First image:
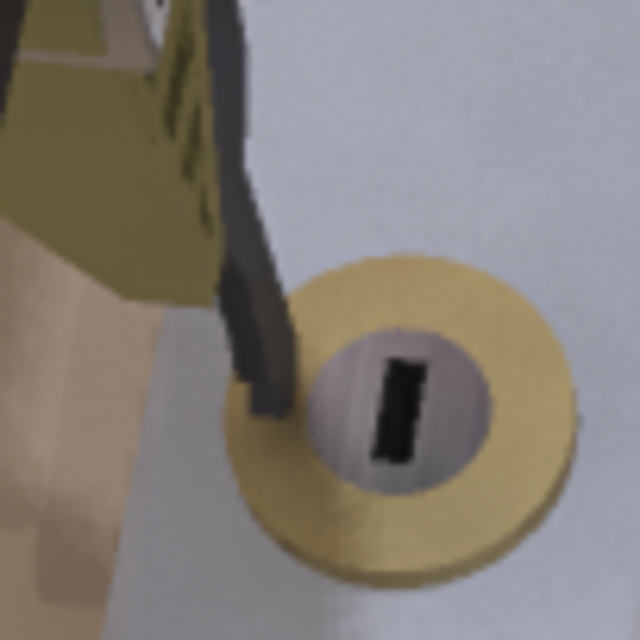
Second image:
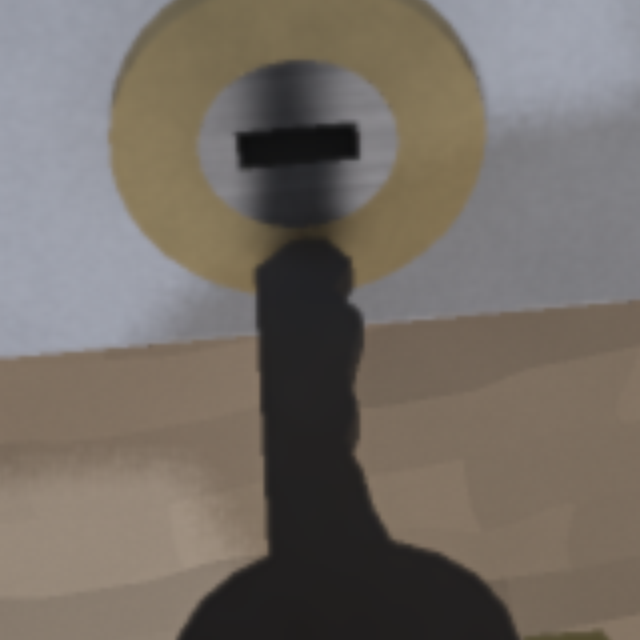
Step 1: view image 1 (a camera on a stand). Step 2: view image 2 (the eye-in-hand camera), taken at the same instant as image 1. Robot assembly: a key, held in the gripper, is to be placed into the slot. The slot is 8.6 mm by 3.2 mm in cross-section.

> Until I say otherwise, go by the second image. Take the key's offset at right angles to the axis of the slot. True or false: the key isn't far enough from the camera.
False
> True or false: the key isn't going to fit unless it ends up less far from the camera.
True
